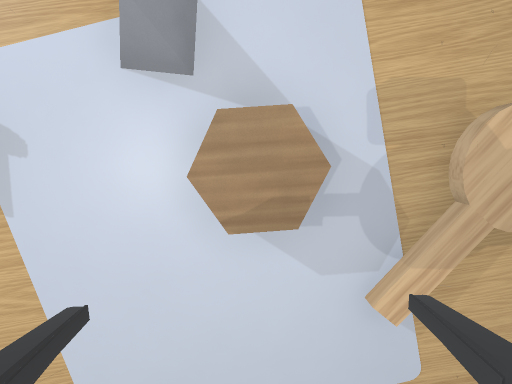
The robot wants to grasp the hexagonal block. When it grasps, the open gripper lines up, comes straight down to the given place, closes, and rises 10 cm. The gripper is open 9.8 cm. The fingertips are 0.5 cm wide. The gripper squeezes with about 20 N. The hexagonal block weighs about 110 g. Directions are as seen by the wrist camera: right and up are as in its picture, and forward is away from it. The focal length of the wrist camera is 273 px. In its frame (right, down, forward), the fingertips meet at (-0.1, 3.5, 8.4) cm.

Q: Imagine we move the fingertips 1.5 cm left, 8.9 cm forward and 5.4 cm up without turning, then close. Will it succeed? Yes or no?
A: No
